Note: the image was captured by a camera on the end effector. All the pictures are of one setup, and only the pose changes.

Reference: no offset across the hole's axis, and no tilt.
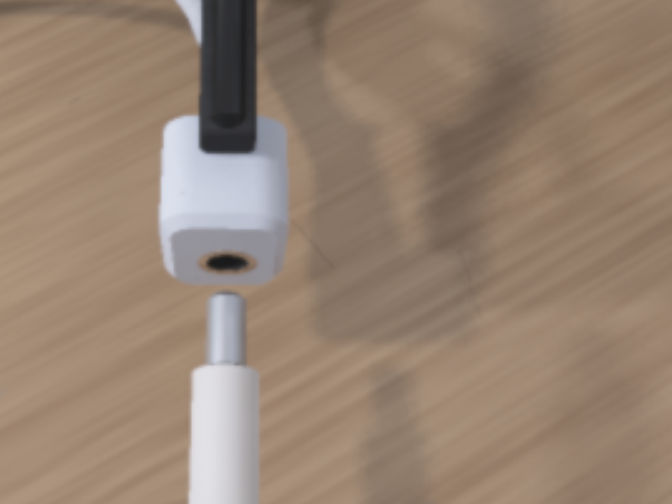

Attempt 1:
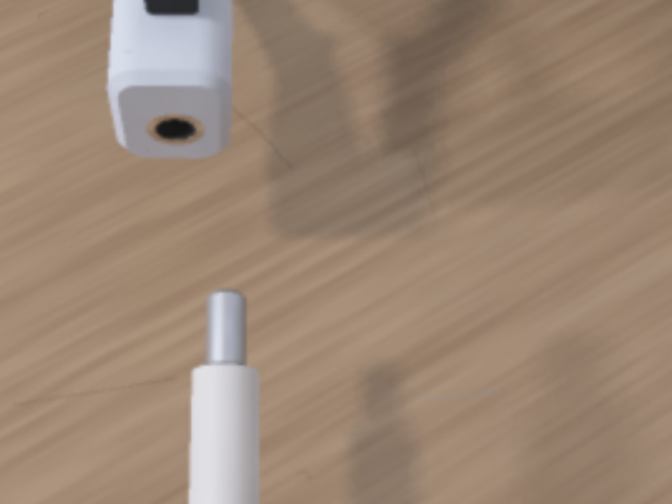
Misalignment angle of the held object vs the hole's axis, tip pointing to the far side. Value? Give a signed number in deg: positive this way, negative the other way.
-2

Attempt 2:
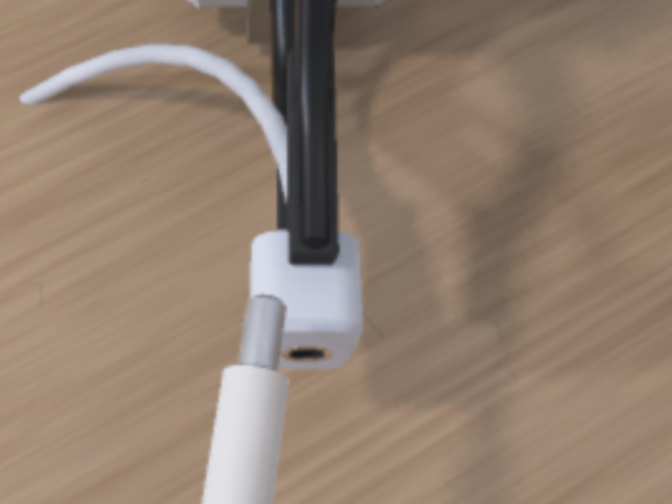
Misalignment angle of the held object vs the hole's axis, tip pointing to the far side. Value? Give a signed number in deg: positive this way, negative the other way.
1

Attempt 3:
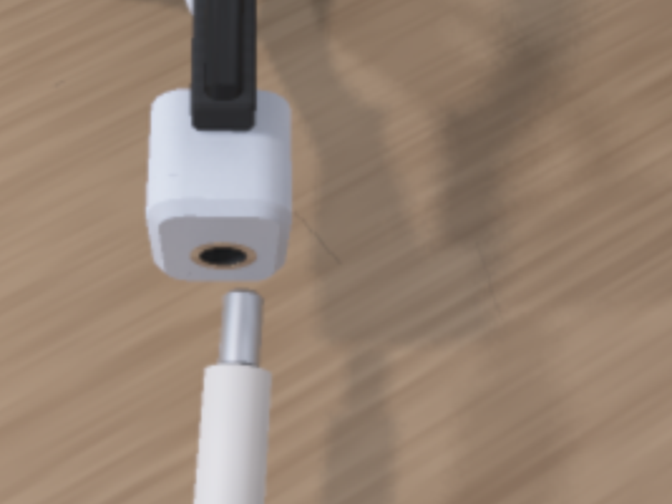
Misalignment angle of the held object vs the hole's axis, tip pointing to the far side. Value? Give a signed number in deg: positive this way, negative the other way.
-3

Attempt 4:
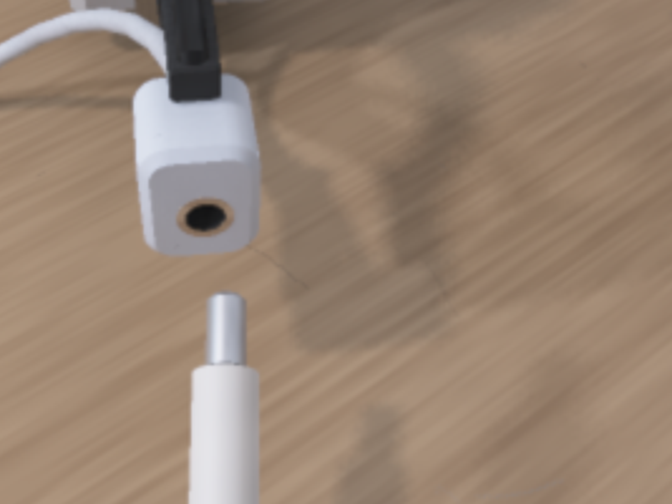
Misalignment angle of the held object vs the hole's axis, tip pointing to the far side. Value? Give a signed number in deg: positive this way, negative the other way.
-15
